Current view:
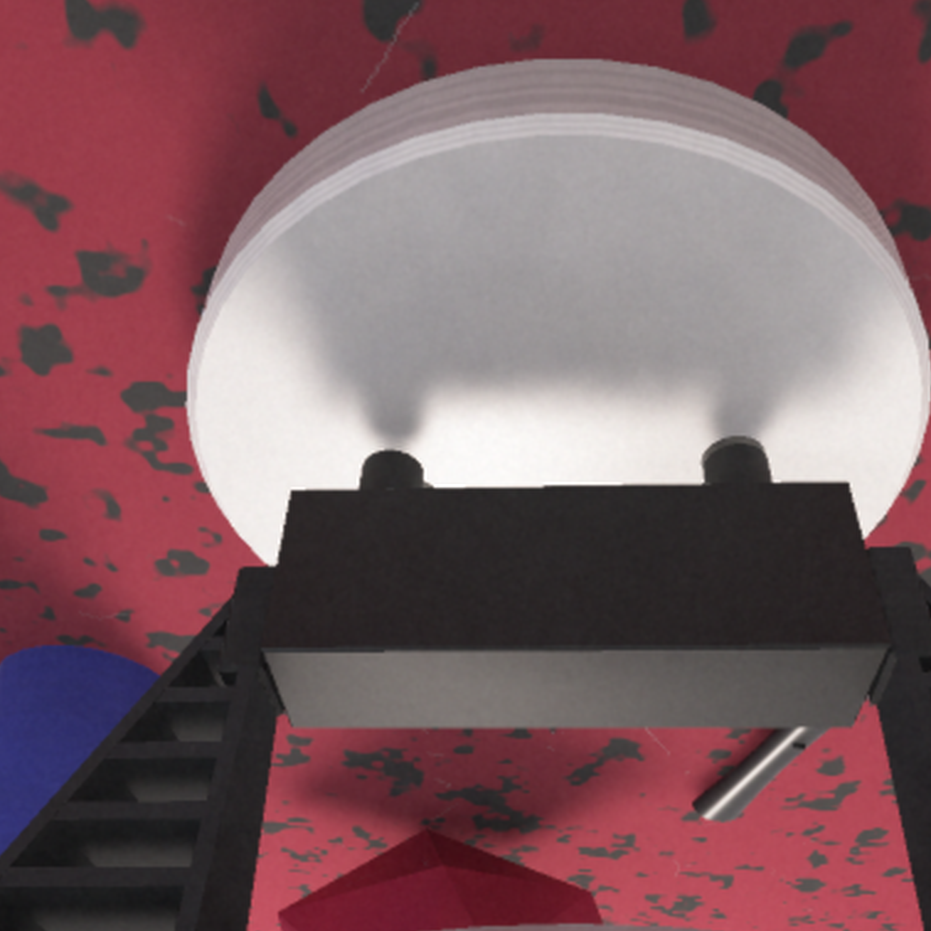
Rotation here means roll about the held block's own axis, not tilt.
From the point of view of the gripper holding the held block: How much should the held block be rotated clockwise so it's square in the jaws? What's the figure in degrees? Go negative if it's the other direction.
-2

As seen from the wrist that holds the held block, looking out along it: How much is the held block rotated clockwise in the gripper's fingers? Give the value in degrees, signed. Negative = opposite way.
2

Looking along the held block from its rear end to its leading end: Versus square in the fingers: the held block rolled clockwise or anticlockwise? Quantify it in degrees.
2° clockwise

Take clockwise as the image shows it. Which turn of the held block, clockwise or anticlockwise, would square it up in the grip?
Anticlockwise
